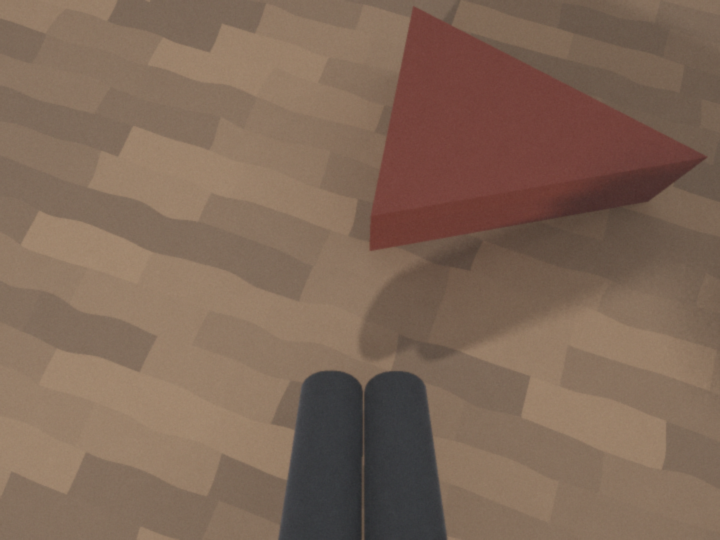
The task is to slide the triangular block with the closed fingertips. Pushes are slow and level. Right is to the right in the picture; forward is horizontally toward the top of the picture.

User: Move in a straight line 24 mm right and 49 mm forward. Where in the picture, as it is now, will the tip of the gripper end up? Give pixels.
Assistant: (459, 185)

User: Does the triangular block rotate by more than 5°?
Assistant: Yes.
